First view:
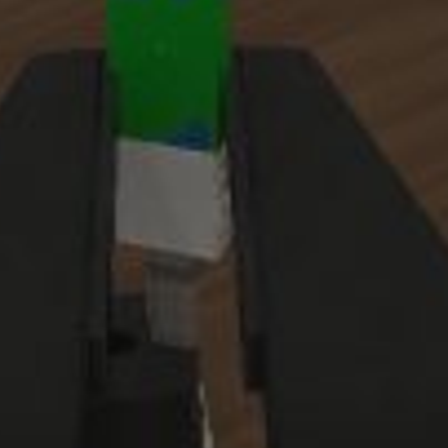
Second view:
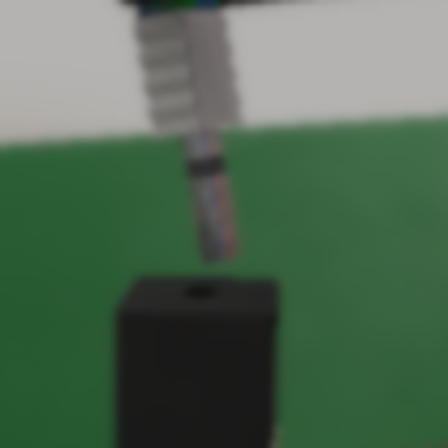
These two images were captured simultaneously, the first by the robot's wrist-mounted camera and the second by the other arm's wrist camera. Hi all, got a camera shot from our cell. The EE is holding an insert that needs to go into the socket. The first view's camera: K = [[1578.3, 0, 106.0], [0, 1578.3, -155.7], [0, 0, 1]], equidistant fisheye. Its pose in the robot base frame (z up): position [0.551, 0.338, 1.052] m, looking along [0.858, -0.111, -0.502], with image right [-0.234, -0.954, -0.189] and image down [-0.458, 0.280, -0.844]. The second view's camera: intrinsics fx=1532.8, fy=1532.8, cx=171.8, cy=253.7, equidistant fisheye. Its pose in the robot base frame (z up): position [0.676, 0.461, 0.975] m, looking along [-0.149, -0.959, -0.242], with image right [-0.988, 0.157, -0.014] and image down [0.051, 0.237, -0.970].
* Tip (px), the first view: (175, 337)
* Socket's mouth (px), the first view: (110, 343)
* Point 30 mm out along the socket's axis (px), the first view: (65, 107)
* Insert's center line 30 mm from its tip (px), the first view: (170, 58)
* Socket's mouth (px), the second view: (200, 292)
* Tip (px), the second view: (221, 260)
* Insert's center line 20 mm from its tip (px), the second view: (184, 42)
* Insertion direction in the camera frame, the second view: [0.00, 0.98, 0.18]
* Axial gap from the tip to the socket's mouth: 1.7 mm
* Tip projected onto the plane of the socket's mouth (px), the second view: (221, 278)
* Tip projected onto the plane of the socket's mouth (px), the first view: (176, 349)

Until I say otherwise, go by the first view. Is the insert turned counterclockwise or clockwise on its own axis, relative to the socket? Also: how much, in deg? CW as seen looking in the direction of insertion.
Clockwise, 21°

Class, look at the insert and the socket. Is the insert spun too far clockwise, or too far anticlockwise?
clockwise

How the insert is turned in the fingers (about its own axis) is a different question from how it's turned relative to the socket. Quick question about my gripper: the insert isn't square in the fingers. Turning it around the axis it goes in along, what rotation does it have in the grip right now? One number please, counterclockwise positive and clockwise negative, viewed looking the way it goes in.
-21°

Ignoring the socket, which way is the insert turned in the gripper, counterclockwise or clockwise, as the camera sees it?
It's turned clockwise in the gripper.

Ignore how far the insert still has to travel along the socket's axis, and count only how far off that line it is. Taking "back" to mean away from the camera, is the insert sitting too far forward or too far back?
too far forward

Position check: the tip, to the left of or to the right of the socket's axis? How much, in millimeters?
Right, 6.0 mm

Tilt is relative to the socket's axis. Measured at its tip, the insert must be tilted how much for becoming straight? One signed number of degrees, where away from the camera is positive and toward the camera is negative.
+9°

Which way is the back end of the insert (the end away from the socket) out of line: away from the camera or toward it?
Away from the camera

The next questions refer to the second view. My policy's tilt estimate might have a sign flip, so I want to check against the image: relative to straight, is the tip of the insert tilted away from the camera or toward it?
The tip is tilted toward the camera.
